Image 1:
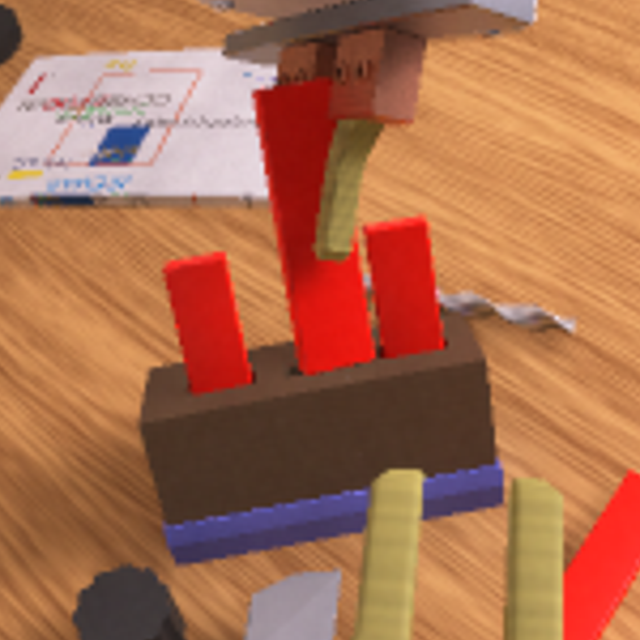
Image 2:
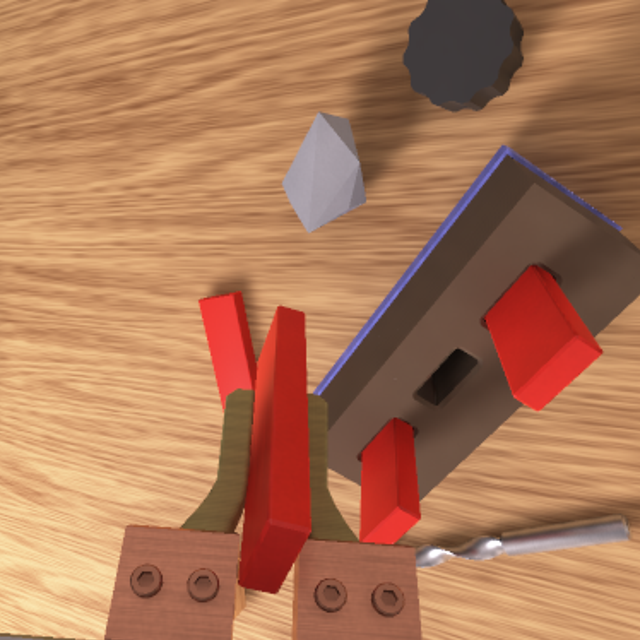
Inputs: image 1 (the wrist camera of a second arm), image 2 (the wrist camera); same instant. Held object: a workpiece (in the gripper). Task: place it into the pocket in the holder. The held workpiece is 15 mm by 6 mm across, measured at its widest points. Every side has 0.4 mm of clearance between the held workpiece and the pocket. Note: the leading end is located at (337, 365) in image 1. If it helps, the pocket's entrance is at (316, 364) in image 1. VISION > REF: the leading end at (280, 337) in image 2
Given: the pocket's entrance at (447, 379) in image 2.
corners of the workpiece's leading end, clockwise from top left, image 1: (302, 370), (366, 355), (373, 360), (308, 376)
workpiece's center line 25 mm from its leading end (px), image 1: (317, 247)
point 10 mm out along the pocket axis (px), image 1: (309, 327)
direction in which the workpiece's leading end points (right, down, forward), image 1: [0.13, 0.90, 0.41]
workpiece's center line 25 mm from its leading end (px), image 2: (278, 410)
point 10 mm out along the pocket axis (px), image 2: (451, 402)
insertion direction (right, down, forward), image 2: [0.17, -0.55, 0.82]
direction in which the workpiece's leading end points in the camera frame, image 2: [0.06, -0.61, 0.79]
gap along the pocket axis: 17 mm
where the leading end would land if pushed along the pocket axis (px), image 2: (290, 305)
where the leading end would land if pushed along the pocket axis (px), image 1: (350, 436)

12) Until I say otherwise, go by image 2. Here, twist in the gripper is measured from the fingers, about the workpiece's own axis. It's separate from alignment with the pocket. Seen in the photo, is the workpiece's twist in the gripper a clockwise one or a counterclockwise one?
It's a clockwise twist.

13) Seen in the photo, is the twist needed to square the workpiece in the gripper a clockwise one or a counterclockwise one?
It's a counterclockwise twist.

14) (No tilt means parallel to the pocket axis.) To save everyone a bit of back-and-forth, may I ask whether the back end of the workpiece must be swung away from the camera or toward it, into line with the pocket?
Toward

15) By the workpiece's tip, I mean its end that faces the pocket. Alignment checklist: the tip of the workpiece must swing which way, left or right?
right

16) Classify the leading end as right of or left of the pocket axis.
left

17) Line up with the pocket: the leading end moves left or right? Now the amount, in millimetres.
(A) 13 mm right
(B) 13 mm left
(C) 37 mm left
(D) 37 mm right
D

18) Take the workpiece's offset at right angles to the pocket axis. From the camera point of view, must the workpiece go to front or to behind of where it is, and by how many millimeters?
To behind, 20 mm

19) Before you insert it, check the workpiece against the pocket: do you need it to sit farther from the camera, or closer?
Farther

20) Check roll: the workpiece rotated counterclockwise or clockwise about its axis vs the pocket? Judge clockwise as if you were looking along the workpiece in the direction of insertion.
counterclockwise

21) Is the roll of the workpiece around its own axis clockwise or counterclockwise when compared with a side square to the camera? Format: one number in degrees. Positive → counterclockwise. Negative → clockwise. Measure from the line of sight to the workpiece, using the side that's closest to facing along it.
-16.2

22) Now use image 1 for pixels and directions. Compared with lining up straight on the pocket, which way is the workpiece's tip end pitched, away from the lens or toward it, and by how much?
Toward the lens, 7.7°

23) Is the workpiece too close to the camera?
Yes.
